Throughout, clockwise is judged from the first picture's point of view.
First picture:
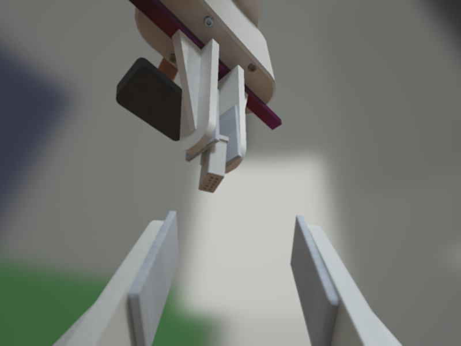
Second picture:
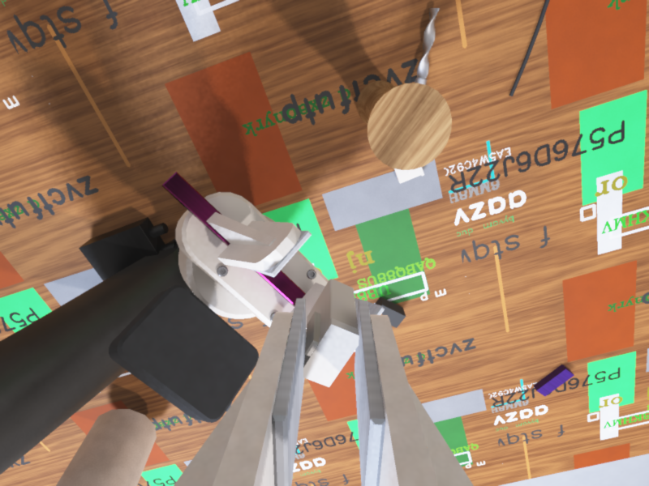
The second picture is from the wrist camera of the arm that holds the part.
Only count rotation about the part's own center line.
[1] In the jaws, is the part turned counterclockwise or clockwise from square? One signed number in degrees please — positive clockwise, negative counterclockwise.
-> -26
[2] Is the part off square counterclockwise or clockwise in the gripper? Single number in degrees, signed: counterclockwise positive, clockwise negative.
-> 26
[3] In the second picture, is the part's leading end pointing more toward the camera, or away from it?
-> away
